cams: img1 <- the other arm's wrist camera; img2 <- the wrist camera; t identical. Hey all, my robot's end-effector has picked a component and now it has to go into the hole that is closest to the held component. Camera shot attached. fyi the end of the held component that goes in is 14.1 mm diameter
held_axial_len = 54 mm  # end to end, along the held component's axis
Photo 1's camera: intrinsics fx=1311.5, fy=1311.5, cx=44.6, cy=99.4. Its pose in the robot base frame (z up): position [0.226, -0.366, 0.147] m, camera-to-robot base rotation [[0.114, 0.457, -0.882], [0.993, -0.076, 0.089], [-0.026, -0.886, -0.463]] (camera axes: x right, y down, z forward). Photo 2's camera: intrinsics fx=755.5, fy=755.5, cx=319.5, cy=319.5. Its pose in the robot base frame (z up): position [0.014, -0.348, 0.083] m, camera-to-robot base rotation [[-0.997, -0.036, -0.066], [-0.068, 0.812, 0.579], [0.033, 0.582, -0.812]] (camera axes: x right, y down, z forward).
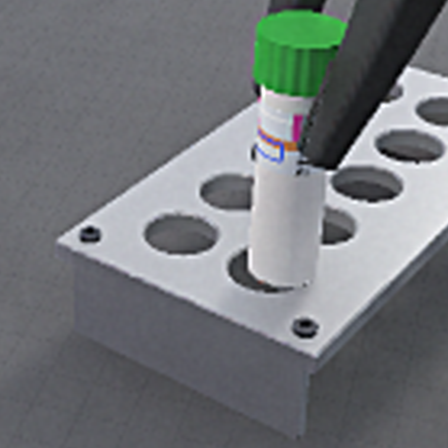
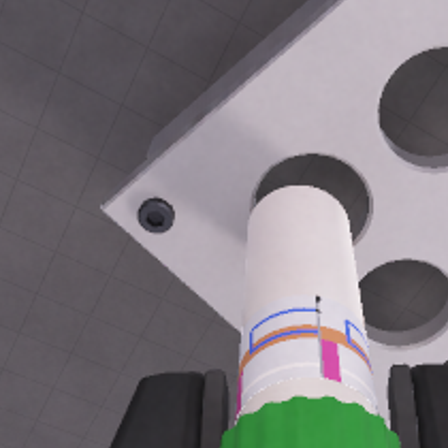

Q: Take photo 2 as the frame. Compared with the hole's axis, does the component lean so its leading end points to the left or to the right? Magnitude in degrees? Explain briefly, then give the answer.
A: Leading end at x=298, y=227
30 mm back along its center line: x=304, y=367
If it were straight, that would be at x=301, y=362
The difference has a component of 3.2 px to the right
At about 9.31 px/mm, that's 3.2 / 9.31 = 0.3 mm
Its rear end leans asin(0.3 / 30) = 1° that way, so its leading end points to the left
So: 1° left
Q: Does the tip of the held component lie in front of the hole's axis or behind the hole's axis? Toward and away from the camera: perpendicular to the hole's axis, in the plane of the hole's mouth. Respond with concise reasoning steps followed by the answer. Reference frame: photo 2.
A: Photo 2: leading end at x=298, y=227, hole at x=311, y=209
Photo 1: leading end at x=282, y=270, hole at x=266, y=268
Let g be the gap along the axis, d the offset away from photo 2's camera, and s the offset to the right in photo 2
s ≈ -1.9 mm
In photo 2 it looks 2.4 mm out along the axis: 0.46 g + 0.89 d + 0.02 s = 2.4
In photo 1 it looks -0.2 mm out along the axis: 0.82 g + 0.21 d + 0.53 s = -0.2
Solving: g = 0.3 mm, d = 2.6 mm
So: behind
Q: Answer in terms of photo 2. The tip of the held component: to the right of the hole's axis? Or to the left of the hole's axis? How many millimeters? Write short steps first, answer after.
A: Leading end at x=298, y=227, hole at x=311, y=209
Gap along the axis ≈ 0.3 mm
Pushed straight in, it lands at x=298, y=226
Its miss has a component of 14.1 px to the left
Scale that way ≈ 7.21 px/mm
Offset = 14.1 / 7.21 = 2.0 mm
So: 2.0 mm left
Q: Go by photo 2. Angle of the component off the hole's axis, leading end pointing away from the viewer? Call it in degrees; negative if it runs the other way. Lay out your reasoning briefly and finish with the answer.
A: If it were straight, the component would be seen about 29° from end-on
It's seen about 30° from end-on
Its rear end leans 30 - 29 = 1° away from the viewer, so its leading end points toward the viewer
So: -1
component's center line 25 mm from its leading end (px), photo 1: x=291, y=164
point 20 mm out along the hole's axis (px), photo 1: x=272, y=185
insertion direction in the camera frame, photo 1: [0.03, 0.89, 0.46]
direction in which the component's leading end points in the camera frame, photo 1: [0.01, 0.89, 0.45]
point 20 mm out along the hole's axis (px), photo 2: x=316, y=289
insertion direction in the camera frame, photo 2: [-0.03, -0.58, 0.81]
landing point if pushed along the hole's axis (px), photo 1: x=282, y=271
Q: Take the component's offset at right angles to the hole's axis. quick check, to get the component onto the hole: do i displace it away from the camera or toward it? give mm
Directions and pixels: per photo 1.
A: away from the camera, 0.8 mm
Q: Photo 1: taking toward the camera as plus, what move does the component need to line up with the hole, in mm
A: -0.8 mm
